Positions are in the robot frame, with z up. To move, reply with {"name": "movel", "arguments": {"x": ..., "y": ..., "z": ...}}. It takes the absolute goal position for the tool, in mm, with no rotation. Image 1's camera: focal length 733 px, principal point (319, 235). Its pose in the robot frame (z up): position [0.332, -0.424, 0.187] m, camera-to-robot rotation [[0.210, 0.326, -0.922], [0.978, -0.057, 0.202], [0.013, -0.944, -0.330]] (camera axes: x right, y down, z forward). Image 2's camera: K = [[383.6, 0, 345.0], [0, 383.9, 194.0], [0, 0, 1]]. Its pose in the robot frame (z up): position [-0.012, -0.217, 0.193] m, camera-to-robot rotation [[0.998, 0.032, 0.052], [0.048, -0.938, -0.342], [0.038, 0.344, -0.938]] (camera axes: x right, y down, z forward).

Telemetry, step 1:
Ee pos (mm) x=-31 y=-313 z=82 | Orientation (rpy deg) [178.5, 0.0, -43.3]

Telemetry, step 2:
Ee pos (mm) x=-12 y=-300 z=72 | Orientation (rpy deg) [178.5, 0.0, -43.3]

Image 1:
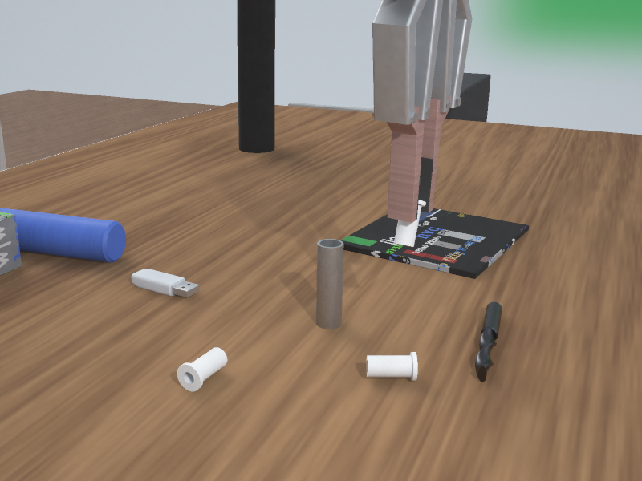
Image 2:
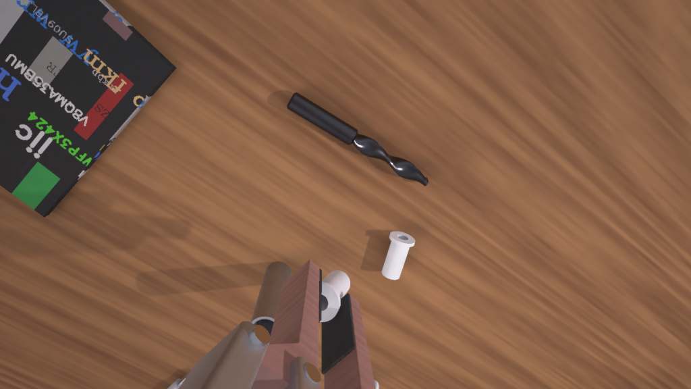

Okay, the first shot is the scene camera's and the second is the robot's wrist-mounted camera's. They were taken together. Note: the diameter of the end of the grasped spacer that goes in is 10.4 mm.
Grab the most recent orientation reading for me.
[178.5, 0.0, -43.3]
